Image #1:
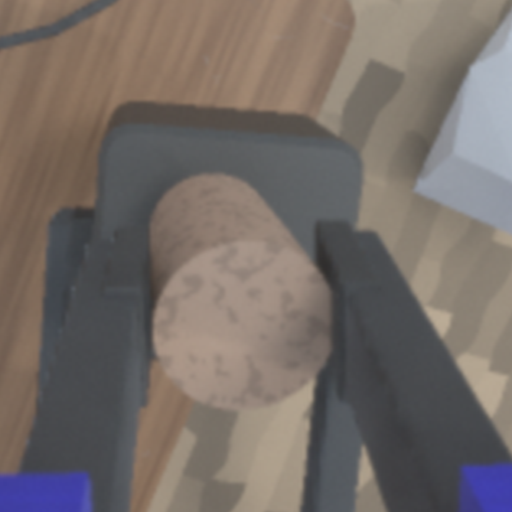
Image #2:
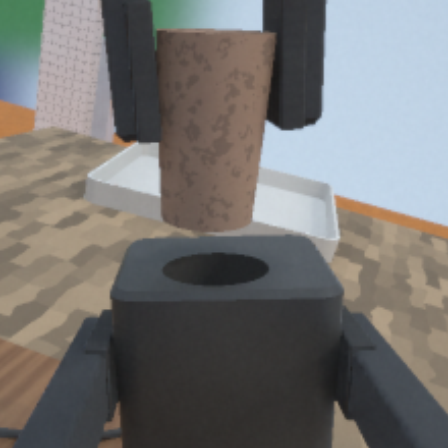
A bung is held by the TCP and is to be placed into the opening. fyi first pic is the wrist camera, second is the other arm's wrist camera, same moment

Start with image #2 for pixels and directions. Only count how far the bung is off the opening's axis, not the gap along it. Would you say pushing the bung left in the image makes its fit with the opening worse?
Yes

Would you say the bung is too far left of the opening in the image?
Yes

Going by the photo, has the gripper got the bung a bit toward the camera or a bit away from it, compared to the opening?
A bit away from the camera, 12.7 mm.

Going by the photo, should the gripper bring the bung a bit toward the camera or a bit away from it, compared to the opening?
A bit toward the camera, 12.7 mm.

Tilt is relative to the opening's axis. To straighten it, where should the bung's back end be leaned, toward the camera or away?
It should be leaned away from the camera.

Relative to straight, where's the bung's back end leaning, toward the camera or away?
It's leaning toward the camera.

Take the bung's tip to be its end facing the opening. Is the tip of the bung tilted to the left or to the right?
The tip is tilted to the left.
